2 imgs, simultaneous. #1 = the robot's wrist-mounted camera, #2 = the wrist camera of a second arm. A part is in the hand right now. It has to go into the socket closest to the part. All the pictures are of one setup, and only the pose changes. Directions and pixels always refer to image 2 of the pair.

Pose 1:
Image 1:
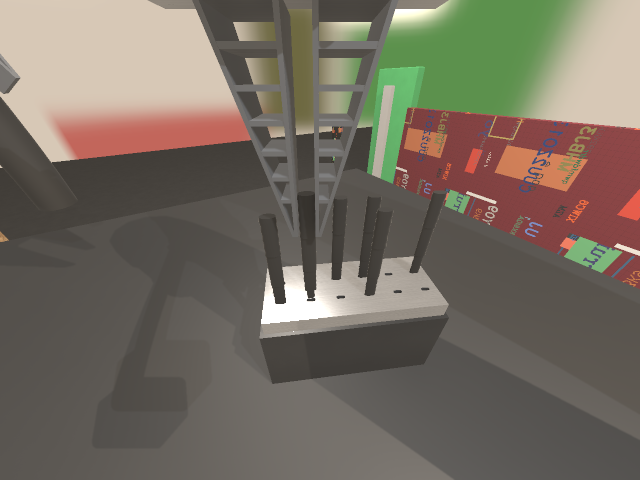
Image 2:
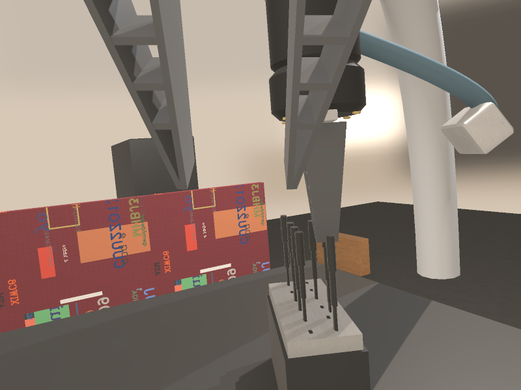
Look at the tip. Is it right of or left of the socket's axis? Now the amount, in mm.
1.3 mm right
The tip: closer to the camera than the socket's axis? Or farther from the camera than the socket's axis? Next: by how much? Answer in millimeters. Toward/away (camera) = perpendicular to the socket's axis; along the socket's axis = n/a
0.2 mm farther
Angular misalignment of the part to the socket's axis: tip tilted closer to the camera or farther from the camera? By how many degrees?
0.4 degrees farther
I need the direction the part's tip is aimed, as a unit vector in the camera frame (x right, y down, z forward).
[0.08, 0.99, 0.11]

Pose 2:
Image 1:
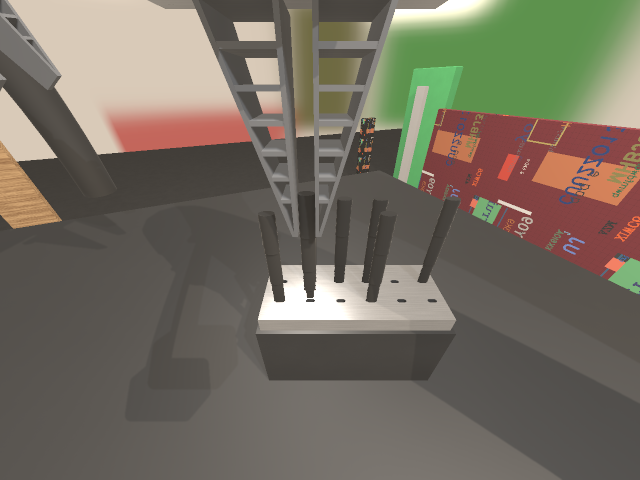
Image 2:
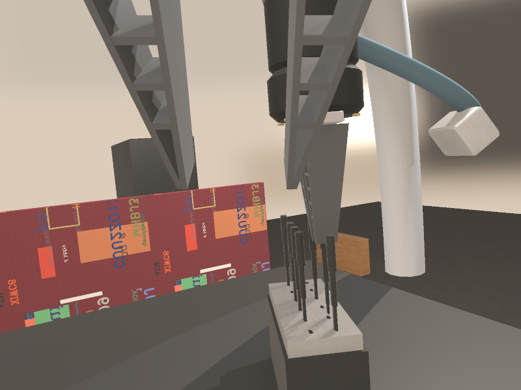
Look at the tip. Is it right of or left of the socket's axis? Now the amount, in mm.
0.0 mm
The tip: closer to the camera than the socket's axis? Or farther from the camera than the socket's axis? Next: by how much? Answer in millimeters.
0.0 mm
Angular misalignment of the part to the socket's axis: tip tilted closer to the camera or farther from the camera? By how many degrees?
0.0 degrees
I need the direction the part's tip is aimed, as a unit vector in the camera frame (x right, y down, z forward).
[0.08, 0.99, 0.10]
